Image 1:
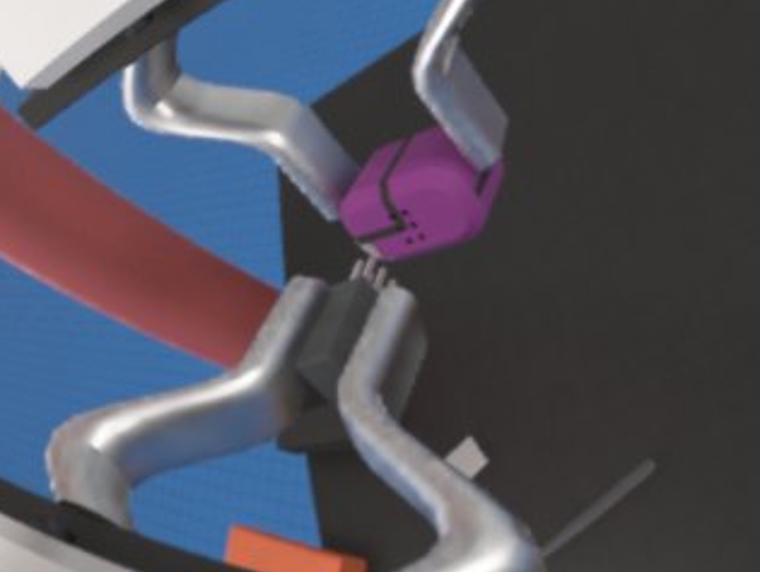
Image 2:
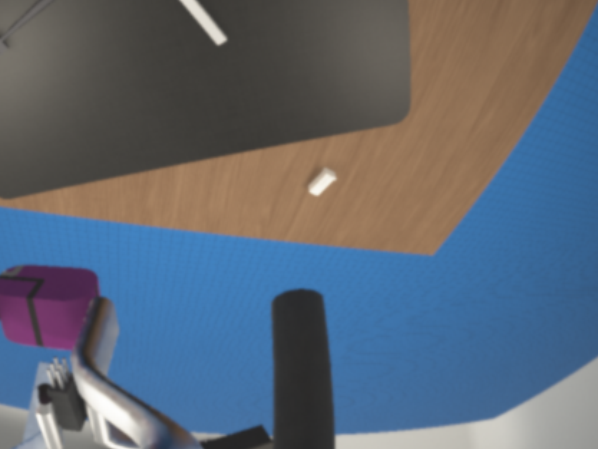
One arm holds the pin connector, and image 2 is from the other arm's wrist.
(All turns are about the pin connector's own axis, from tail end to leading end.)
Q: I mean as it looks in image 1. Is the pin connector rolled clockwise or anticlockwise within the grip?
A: anticlockwise

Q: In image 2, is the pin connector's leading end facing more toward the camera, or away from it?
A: toward
